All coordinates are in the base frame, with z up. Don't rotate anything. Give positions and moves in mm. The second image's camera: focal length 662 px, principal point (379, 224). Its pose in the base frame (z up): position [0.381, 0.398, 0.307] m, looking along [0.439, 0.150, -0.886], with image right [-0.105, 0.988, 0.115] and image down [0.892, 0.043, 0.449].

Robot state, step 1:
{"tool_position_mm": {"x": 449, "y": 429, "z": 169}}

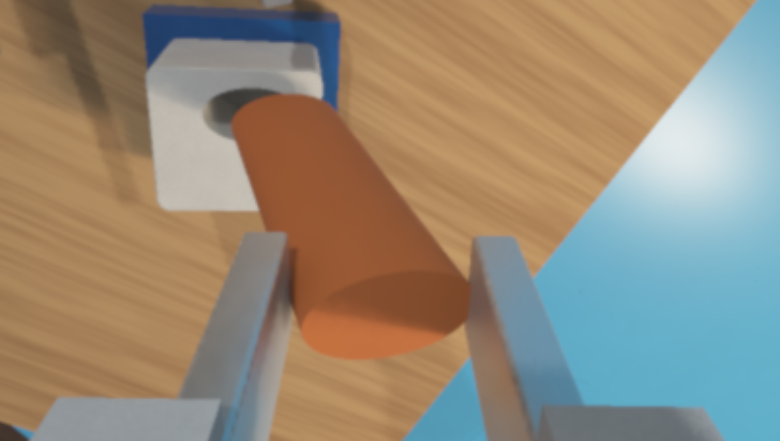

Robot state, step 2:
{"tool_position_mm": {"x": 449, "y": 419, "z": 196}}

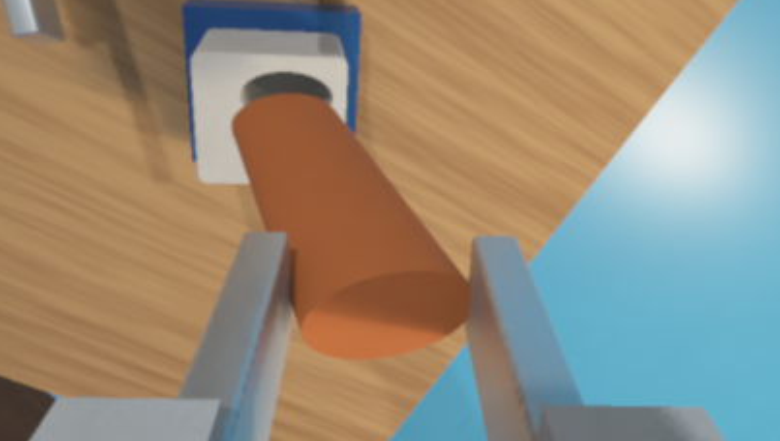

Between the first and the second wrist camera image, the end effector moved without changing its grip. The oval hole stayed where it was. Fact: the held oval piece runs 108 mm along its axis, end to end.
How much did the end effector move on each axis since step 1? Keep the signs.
{"x": 0, "y": -10, "z": 27}
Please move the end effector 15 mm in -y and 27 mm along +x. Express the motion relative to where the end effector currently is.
{"x": 27, "y": -15, "z": 0}
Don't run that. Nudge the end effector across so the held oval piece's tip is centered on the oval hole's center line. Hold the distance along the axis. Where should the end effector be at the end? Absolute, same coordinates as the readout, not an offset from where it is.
{"x": 452, "y": 419, "z": 196}
